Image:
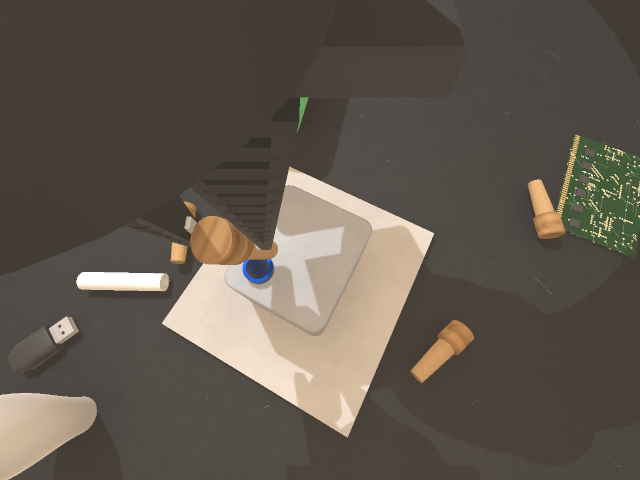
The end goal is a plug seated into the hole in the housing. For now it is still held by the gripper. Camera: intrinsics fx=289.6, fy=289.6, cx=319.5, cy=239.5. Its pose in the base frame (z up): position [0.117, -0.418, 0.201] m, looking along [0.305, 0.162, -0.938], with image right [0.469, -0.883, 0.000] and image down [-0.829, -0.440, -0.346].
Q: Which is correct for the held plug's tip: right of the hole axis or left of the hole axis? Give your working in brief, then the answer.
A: Tip at [269, 249], hole at [257, 267]
Gap along the axis ≈ 9.1 mm
Pushed straight in, it lands at [272, 255]
Its miss has a component of 13.7 px right
Scale that way ≈ 2.04 px/mm
Offset = 13.7 / 2.04 = 6.7 mm
=> right
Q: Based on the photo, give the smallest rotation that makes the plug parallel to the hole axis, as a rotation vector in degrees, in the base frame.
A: [8, 20, 0]
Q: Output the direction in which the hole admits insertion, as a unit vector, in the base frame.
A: [0.00, 0.00, -1.00]
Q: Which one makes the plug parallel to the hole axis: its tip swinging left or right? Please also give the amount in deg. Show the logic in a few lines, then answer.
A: Tip at [269, 249]
30 mm back along its center line: [232, 243]
If it were straight, that would be at [255, 223]
The difference has a component of 22.6 px left
At about 2.74 px/mm, that's 22.6 / 2.74 = 8.2 mm
Its upper end leans asin(8.2 / 30) = 16° that way, so its tip points right
=> left, 16°
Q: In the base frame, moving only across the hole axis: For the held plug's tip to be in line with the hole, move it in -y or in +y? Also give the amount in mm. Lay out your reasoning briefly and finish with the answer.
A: Move right ≈ -6.7 mm, along [0.47, -0.88, 0.00]
Move down in the image ≈ 6.1 mm, along [-0.88, -0.47, 0.00]
y: -6.7 × -0.88 + 6.1 × -0.47 = 3.0 mm
=> +y, 3.0 mm
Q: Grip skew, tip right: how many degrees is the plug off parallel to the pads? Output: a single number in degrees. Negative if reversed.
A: 16
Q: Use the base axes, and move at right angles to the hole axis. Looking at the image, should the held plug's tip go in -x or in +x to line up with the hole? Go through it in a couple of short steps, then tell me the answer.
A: Move right ≈ -6.7 mm, along [0.47, -0.88, 0.00]
Move down in the image ≈ 6.1 mm, along [-0.88, -0.47, 0.00]
x: -6.7 × 0.47 + 6.1 × -0.88 = -8.5 mm
=> -x
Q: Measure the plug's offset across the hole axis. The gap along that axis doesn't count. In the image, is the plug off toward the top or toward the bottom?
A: Top
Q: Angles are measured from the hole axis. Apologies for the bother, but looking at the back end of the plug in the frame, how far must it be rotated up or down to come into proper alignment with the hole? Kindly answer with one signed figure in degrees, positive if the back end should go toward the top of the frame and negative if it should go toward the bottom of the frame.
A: +13°
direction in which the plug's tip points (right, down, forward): [0.28, 0.10, 0.96]
